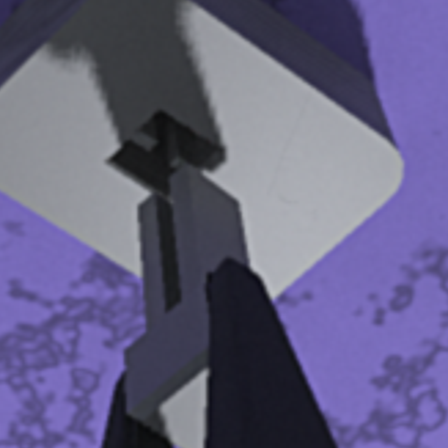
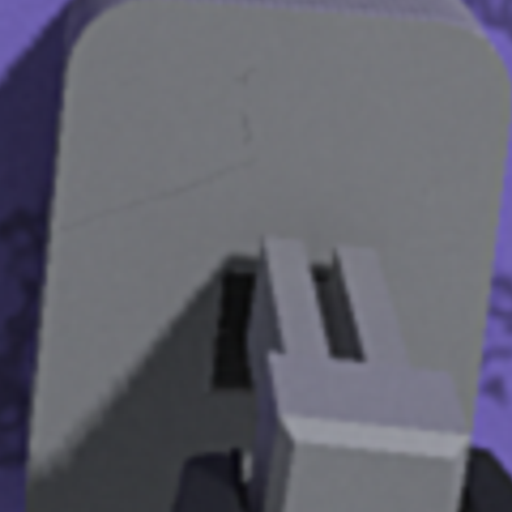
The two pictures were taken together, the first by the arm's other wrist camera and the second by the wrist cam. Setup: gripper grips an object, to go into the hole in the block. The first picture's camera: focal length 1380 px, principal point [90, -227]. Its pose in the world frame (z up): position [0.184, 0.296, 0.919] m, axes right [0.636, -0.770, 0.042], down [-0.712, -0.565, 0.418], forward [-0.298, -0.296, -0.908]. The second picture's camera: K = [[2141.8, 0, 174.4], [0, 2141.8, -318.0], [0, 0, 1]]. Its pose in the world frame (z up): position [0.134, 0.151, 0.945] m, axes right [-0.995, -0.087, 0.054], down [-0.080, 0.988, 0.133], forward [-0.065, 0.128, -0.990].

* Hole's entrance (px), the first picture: [164, 156]
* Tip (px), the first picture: [187, 201]
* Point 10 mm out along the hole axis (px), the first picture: [172, 219]
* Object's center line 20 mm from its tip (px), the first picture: [204, 336]
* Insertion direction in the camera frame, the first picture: [-0.04, -0.42, 0.91]
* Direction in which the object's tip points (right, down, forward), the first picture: [-0.02, -0.39, 0.92]
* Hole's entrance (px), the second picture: [278, 335]
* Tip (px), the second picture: [310, 293]
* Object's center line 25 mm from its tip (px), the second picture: [352, 479]
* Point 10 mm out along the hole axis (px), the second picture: [293, 398]
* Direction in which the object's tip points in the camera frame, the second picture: [-0.04, -0.17, 0.98]
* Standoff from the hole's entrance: 2.7 mm
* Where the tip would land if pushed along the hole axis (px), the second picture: [305, 277]
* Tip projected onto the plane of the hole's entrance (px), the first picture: [185, 184]
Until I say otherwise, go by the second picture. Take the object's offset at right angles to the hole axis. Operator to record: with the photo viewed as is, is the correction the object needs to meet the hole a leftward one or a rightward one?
Leftward
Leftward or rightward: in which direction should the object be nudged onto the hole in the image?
Leftward
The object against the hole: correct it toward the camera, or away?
away
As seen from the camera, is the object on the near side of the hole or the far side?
near
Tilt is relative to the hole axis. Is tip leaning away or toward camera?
toward
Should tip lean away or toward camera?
away
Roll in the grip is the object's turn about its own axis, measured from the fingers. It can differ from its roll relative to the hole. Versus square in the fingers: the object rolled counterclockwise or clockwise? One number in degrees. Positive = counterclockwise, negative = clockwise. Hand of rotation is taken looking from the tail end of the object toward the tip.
-8
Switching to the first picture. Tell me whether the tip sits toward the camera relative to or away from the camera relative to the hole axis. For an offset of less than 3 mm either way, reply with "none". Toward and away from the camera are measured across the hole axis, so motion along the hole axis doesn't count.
Away
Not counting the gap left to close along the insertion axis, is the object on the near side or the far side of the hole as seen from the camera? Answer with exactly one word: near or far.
far
